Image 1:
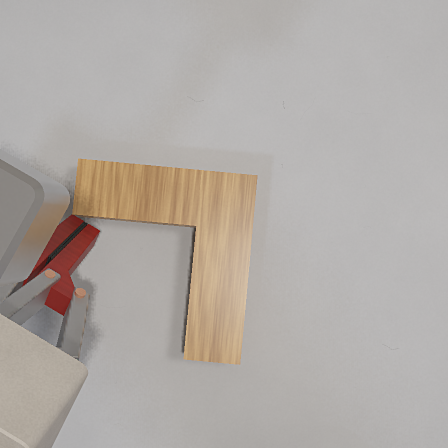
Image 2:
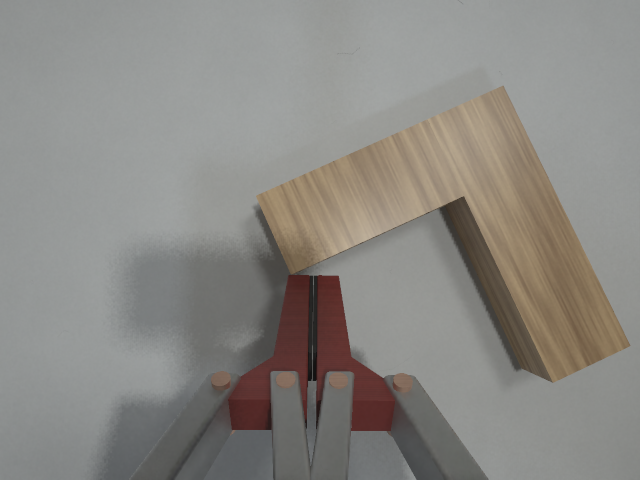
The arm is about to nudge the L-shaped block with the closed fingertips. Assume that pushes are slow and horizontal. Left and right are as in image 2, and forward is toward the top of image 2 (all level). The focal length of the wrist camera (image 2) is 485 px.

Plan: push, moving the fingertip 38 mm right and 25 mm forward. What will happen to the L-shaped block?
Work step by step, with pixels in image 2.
The push goes from [313, 288] to [430, 210].
In image 2, it goes mostly right.
The center of mass is at [451, 221].
The push's line passes above the center of mass.
Pushing right, above the center of mass, turns it clockwise.
Answer: It slides, and turns clockwise by about 10° (seen from above).
